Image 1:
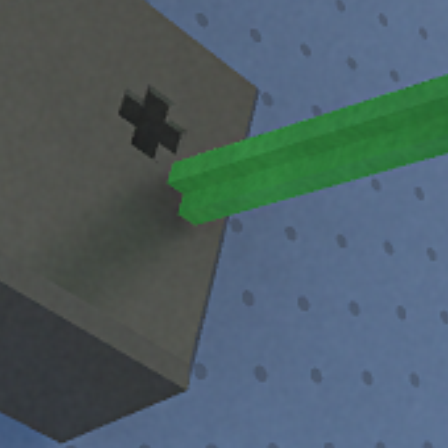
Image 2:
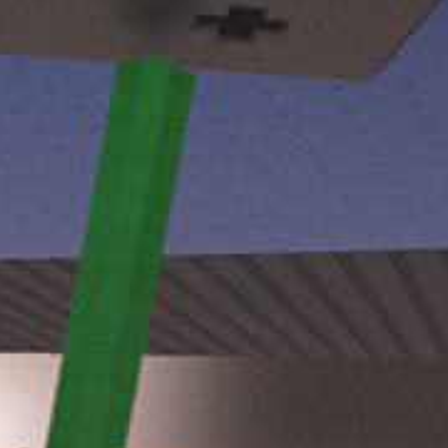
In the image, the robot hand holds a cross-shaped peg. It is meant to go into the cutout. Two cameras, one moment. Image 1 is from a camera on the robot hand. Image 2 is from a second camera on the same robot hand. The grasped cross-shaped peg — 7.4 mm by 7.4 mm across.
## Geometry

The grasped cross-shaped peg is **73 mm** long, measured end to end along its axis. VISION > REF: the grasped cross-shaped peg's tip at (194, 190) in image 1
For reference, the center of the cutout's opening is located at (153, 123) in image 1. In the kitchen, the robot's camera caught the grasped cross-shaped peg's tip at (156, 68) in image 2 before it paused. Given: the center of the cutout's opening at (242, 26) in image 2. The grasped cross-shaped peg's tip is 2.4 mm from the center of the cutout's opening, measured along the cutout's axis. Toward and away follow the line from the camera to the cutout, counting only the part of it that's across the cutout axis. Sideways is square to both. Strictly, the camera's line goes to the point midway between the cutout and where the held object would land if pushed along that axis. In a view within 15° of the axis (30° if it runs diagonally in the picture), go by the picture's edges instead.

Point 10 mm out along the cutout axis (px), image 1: (214, 87)
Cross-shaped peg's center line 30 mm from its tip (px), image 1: (411, 124)
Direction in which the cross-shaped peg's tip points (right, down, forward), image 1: [-0.81, 0.20, 0.55]
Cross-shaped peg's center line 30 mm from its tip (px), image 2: (96, 386)
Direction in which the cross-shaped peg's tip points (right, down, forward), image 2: [0.18, -0.98, -0.04]
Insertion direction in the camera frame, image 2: [0.07, -1.00, 0.05]
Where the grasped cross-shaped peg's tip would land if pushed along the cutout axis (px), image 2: (158, 43)
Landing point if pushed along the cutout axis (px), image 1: (180, 198)

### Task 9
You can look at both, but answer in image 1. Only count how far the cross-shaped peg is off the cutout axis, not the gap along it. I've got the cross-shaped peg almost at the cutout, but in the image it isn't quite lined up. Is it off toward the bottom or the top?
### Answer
bottom

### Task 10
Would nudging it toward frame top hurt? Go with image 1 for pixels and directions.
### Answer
No

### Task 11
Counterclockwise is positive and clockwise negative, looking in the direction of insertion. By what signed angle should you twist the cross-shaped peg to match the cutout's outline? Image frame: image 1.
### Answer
-3.7°

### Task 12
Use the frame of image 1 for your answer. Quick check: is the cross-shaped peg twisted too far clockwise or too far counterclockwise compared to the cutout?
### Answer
counterclockwise

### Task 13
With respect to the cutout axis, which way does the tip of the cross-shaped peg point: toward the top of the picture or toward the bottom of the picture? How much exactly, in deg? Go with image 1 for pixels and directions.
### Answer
Up, 8.0 degrees

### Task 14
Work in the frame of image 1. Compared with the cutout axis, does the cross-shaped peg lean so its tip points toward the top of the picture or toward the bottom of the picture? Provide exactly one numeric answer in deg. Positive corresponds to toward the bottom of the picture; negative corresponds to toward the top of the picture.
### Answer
-8.0
